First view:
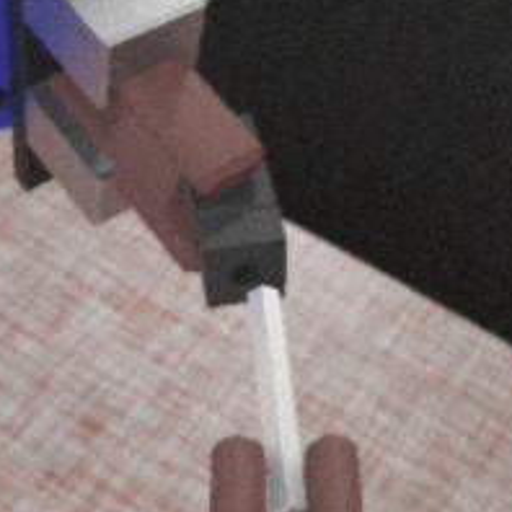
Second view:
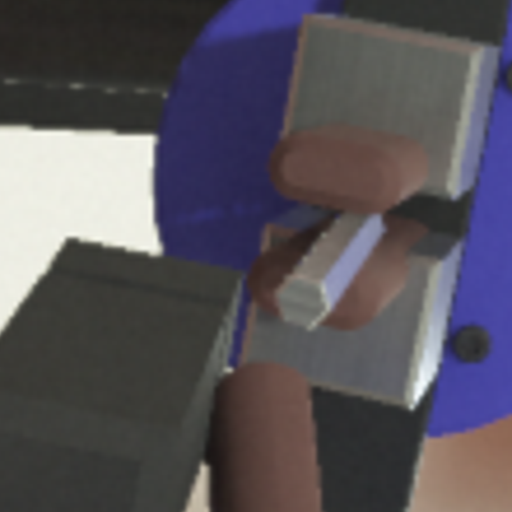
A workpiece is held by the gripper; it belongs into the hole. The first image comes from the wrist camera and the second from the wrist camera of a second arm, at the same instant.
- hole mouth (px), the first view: (246, 274)
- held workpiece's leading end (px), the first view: (262, 296)
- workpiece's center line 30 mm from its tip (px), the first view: (283, 462)
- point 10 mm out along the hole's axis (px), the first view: (258, 321)
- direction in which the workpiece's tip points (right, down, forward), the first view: [-0.05, -0.76, 0.65]
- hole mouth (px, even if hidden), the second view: (143, 332)
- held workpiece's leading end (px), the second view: (302, 302)
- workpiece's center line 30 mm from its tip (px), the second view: (349, 238)
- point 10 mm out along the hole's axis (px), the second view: (164, 291)
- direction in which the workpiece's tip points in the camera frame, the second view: [-0.31, 0.21, -0.93]
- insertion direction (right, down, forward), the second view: [-0.25, 0.32, -0.91]
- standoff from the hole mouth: 15 mm
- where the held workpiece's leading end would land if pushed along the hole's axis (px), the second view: (283, 364)
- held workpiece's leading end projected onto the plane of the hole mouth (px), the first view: (244, 225)
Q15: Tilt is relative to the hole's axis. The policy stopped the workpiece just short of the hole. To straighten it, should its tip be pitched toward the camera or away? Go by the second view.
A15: Its tip should be pitched away from the camera.
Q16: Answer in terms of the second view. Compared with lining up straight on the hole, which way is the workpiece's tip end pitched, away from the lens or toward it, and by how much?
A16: Toward the lens, 5°
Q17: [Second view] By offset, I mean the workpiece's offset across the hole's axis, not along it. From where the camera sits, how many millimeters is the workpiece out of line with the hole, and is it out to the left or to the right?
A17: 11 mm, to the right
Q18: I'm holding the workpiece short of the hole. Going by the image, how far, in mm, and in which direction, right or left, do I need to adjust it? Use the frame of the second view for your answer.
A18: 11 mm, left
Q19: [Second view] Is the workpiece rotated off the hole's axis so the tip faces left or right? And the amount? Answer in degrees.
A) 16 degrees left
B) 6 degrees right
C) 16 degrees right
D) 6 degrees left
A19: D
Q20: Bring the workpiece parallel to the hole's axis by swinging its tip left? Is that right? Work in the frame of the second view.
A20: no
